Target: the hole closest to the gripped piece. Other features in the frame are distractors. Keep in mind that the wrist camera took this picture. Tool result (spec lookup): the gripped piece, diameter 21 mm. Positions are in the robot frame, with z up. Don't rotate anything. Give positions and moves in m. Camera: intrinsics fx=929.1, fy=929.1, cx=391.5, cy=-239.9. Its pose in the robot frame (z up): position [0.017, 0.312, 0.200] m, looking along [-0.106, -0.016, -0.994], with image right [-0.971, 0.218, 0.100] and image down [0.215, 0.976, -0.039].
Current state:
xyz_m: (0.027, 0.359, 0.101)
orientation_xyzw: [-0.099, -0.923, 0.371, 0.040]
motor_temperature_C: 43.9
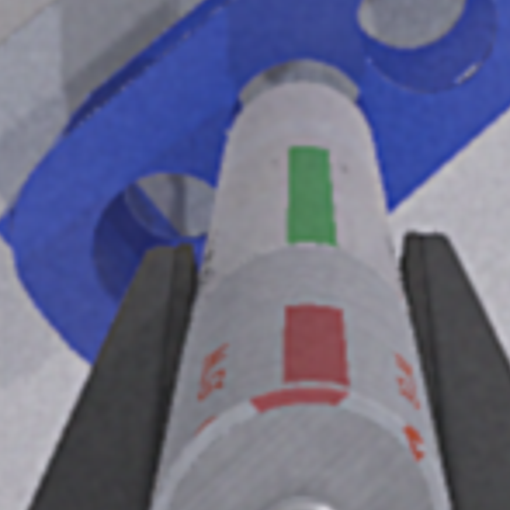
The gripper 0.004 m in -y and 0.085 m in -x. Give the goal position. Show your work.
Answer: Now at (0.027, 0.359, 0.101)
Move by (-0.085, -0.004, 0.000)
x: 0.027 - 0.085 = -0.058
y: 0.359 - 0.004 = 0.355
z: 0.101 + 0.000 = 0.101
Answer: (-0.058, 0.355, 0.101)
